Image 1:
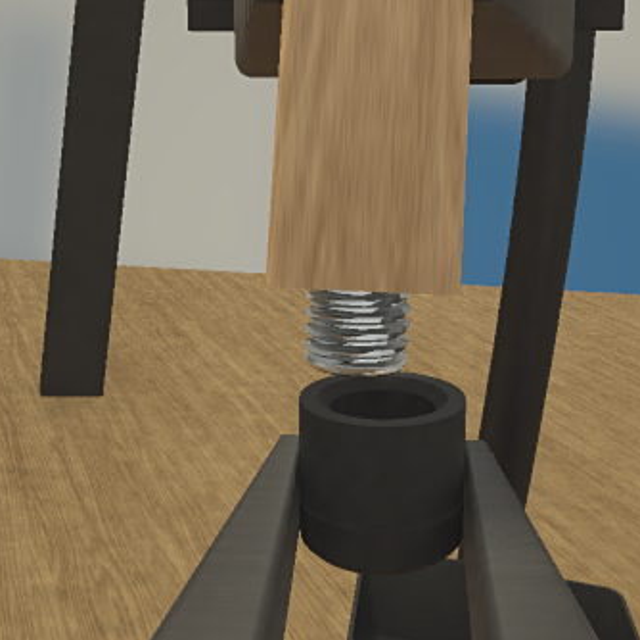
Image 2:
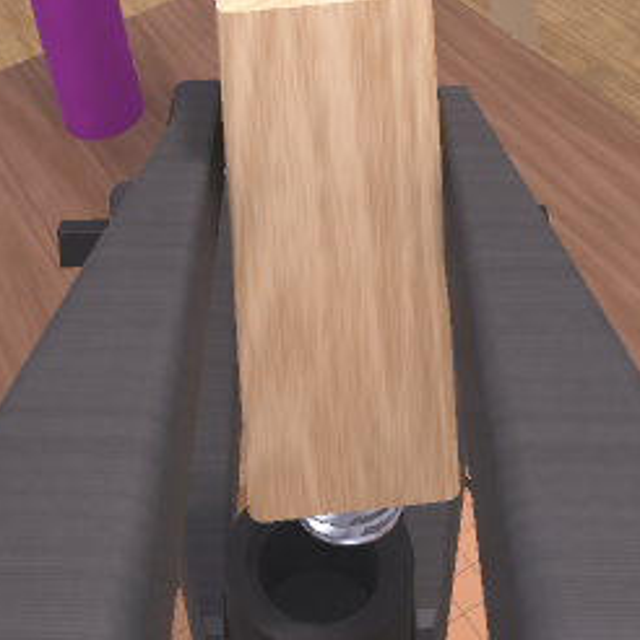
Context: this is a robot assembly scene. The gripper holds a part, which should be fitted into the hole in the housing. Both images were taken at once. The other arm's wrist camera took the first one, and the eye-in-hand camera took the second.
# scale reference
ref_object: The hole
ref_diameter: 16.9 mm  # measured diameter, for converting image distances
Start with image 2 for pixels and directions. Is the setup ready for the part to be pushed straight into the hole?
No. Tilt the part's rear end 3 degrees right, pivoting on its tip. Move the part 3.9 mm left and 4.0 mm closer to the camera. Then slide it straight in.
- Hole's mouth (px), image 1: x=382, y=396
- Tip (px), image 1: x=355, y=362
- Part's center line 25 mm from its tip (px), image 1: x=364, y=197
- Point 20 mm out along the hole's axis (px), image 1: x=383, y=270
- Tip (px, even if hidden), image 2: x=347, y=498
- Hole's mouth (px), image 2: x=319, y=556
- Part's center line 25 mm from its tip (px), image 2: x=339, y=363
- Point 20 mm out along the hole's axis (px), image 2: x=318, y=452
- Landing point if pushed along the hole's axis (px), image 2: x=347, y=531
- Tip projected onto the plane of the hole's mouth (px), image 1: x=355, y=404
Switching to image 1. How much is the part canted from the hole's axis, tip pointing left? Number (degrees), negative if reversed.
3
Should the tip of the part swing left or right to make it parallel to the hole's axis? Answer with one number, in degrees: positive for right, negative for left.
3
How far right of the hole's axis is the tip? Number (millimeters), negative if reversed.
-4.2
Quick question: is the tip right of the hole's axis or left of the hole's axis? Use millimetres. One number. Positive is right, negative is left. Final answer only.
-4.2
